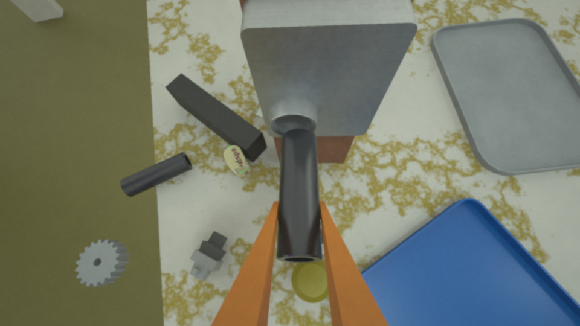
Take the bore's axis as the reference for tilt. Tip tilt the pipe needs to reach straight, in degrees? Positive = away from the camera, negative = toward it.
-9°

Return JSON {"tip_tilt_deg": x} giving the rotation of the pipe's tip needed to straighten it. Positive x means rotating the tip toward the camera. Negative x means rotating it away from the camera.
{"tip_tilt_deg": 9}

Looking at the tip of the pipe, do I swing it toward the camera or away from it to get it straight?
Toward

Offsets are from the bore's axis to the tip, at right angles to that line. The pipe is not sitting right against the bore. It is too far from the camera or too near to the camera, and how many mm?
Too far from the camera, by 9.7 mm.

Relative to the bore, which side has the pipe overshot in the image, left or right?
Right
